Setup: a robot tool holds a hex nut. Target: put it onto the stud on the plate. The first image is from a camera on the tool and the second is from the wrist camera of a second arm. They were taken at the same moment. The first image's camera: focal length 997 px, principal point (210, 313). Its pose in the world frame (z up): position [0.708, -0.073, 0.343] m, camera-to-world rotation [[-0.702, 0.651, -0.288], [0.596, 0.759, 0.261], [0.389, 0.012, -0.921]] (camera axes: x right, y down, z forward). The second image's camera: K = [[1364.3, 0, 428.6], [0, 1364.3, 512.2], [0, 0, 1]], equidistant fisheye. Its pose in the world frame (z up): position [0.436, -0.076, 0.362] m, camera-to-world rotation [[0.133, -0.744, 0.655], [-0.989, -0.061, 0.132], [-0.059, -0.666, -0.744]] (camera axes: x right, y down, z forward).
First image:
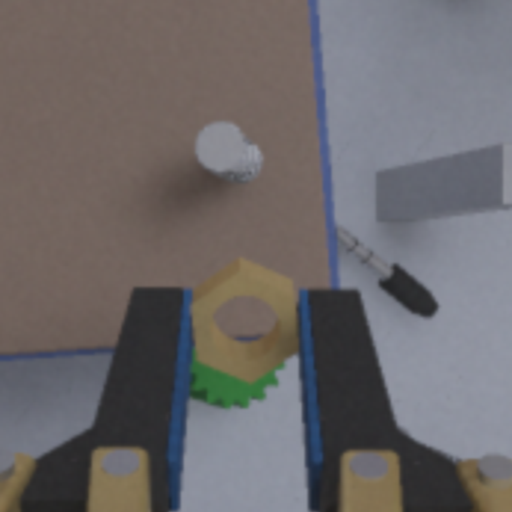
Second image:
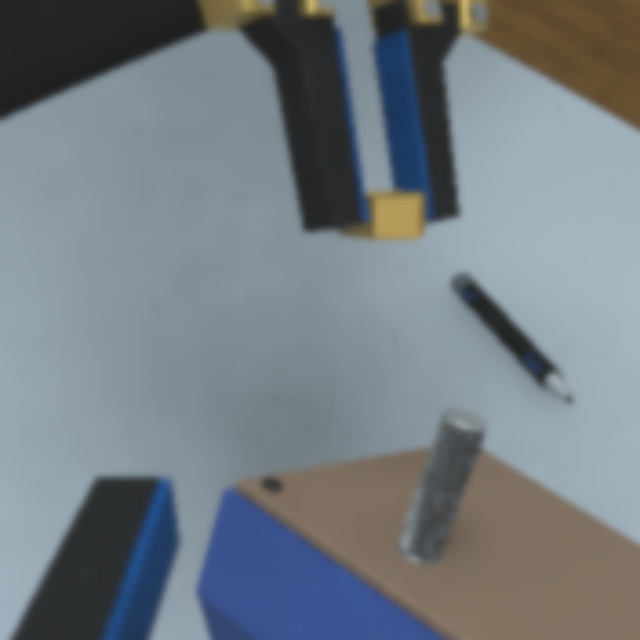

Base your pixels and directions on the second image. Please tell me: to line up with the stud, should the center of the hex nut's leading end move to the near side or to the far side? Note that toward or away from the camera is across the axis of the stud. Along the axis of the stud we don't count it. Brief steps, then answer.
Leading end at (382, 235), stud at (466, 417)
Gap along the axis ≈ 27.6 mm
Pushed straight on, it lands at (344, 357)
Its miss has a component of 19.3 px to the far side
Scale that way ≈ 1.54 px/mm
Offset = 19.3 / 1.54 = 12.5 mm
Final answer: Near side
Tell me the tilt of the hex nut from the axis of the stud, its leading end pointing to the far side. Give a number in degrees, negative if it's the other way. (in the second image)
-5
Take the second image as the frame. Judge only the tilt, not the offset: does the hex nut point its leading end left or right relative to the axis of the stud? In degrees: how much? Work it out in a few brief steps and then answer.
Leading end at (382, 235)
10 mm back along its center line: (384, 186)
If it were straight, that would be at (397, 189)
The difference has a component of 13.6 px left
At about 4.93 px/mm, that's 13.6 / 4.93 = 2.8 mm
Its back end leans asin(2.8 / 10) = 16° that way, so its leading end points right
Final answer: Right, 16 degrees
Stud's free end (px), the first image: (220, 147)
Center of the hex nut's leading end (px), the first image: (245, 310)
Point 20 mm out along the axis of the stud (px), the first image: (203, 134)
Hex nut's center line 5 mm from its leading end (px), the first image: (245, 321)
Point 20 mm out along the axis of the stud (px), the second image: (497, 327)
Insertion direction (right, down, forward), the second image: [-0.30, 0.87, 0.39]
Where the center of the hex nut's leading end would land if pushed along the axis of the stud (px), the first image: (261, 302)
